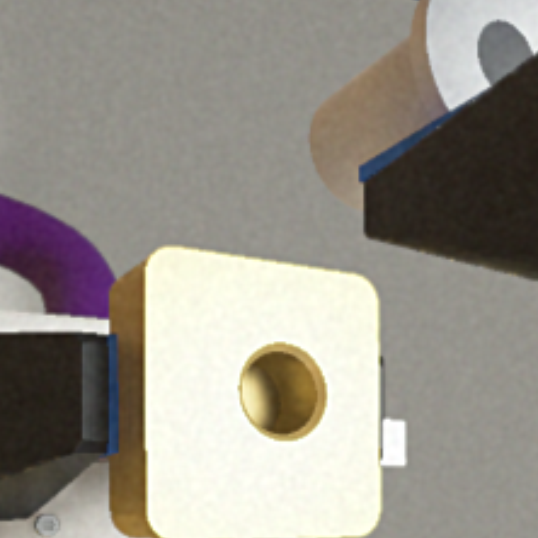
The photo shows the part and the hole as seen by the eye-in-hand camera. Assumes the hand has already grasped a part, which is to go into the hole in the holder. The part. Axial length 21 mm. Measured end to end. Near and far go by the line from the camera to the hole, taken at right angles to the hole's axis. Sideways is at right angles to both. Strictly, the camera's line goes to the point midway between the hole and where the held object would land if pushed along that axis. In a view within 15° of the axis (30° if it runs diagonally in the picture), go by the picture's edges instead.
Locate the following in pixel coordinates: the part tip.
(361, 151)
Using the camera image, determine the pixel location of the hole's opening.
(284, 392)
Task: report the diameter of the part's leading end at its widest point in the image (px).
124
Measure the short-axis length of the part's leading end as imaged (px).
93
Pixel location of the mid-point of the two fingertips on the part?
(441, 98)
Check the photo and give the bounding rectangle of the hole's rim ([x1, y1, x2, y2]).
[245, 350, 320, 433]
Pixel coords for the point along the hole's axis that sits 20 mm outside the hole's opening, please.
(359, 373)
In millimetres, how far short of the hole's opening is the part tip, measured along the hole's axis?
42.2 mm
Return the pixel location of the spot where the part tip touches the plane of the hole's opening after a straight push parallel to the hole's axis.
(192, 258)
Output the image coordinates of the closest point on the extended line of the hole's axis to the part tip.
(474, 344)
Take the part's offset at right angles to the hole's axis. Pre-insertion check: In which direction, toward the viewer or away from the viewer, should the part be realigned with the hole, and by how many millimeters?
Away from the viewer, 4.6 mm
